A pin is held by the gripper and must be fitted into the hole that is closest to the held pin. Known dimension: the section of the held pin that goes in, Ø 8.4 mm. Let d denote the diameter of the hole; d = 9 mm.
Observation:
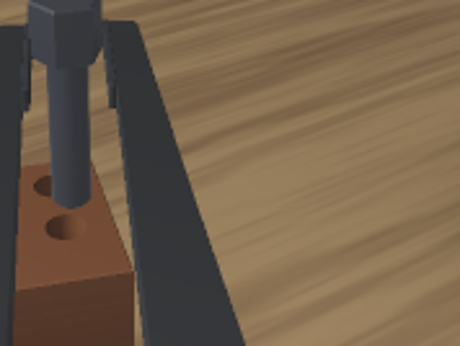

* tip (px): (72, 200)
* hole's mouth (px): (65, 227)
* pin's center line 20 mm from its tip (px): (69, 119)
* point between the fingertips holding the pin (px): (67, 31)
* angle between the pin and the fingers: 90°
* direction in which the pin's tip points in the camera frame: [0.01, 0.89, 0.45]
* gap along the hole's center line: 7.6 mm
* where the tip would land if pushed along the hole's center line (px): (73, 228)
